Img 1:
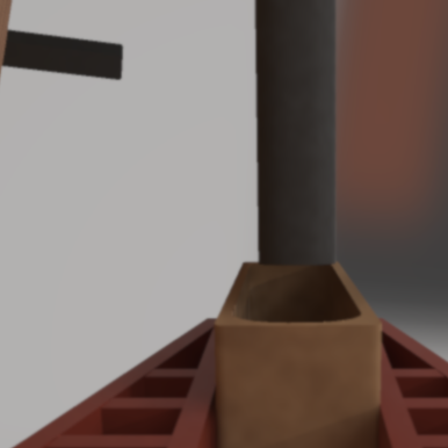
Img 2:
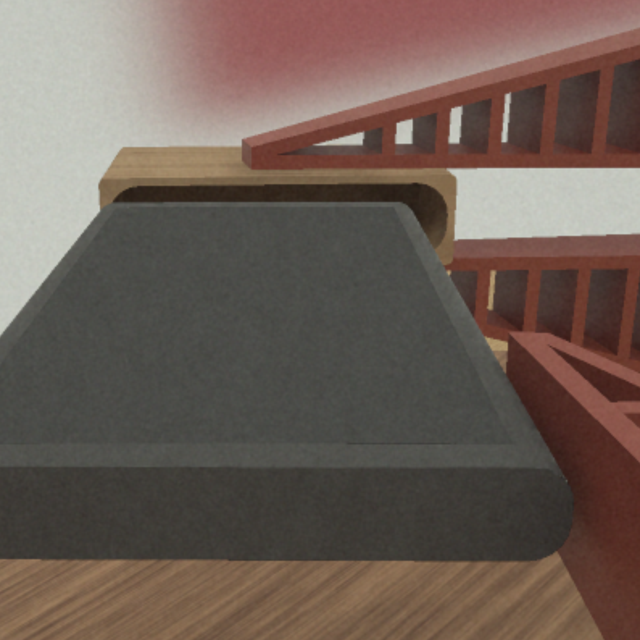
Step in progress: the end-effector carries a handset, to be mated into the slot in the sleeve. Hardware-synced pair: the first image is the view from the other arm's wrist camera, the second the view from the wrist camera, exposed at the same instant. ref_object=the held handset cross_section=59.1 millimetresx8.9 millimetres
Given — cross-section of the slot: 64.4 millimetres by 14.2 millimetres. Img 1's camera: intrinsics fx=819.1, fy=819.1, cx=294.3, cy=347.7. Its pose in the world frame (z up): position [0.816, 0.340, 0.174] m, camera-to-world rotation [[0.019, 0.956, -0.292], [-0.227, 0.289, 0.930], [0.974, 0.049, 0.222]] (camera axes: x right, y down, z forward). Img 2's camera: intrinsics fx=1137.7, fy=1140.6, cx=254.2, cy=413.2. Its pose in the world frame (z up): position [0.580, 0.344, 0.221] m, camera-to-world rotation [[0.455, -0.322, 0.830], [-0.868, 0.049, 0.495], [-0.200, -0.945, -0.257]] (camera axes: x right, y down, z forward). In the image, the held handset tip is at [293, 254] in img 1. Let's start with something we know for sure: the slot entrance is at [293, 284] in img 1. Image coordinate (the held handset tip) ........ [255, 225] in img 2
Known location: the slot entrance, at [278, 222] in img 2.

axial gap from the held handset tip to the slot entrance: 3.8 mm
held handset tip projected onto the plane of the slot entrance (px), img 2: [254, 222]
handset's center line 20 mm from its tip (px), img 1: [292, 112]
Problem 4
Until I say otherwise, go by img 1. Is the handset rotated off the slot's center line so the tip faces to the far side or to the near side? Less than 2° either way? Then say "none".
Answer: near side
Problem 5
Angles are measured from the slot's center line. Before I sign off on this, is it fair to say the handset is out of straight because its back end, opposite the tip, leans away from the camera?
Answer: Yes
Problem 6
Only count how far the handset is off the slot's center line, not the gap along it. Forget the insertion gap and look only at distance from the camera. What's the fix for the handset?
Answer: Move it toward the camera.
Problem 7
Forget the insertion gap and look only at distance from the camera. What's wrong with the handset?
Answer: Too far from the camera.
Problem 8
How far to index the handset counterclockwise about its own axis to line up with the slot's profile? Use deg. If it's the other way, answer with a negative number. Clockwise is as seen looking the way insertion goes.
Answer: 0
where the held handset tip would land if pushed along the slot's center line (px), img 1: [293, 280]
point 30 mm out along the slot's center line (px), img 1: [292, 61]
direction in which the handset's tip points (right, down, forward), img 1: [0.01, 0.99, 0.15]
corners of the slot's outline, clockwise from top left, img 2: [107, 186], [448, 182], [444, 257], [110, 261]
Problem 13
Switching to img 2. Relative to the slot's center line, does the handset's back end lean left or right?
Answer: left
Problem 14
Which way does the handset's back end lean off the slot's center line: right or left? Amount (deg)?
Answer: left, 3°
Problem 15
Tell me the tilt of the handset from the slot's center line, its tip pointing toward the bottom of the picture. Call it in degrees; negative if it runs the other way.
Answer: 0
